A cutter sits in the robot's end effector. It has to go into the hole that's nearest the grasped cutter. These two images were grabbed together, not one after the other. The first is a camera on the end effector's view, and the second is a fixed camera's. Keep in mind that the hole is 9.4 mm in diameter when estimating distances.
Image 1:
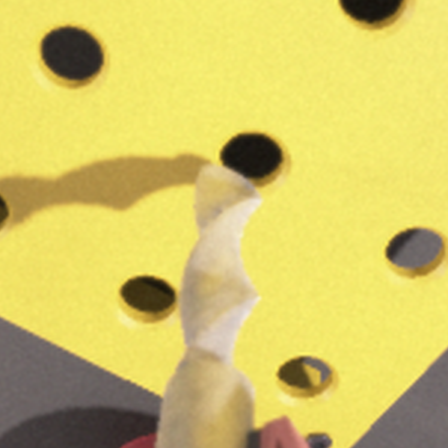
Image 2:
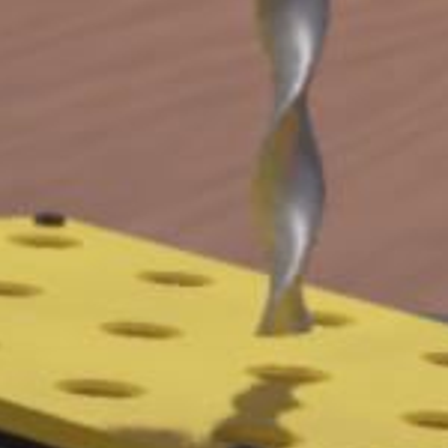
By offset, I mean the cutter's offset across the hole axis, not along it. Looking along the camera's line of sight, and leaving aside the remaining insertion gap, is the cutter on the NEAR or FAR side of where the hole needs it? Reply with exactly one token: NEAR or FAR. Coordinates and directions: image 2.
NEAR
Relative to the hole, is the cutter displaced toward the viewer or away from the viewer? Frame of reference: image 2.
Toward the viewer
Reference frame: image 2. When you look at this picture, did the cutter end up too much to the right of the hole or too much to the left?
left
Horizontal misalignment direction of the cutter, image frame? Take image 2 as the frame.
left
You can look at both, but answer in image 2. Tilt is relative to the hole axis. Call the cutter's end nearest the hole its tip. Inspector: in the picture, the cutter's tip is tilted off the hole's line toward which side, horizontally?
Right
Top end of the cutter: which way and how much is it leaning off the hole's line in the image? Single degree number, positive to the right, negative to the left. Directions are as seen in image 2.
-3°
